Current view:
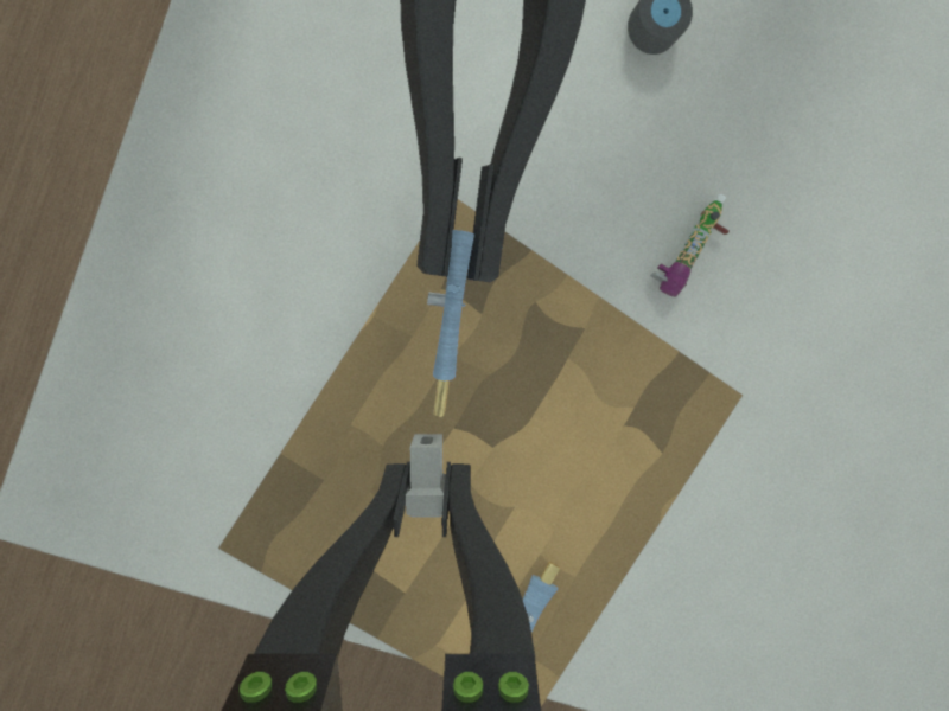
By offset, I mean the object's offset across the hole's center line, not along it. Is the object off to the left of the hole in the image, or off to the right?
It's off to the right.
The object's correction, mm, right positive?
-4.1 mm
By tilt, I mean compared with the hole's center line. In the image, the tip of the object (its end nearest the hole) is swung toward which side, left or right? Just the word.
left
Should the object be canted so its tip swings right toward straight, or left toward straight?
Right
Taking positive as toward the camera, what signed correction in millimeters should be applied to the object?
-5.7 mm
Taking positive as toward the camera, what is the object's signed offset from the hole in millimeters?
+5.7 mm
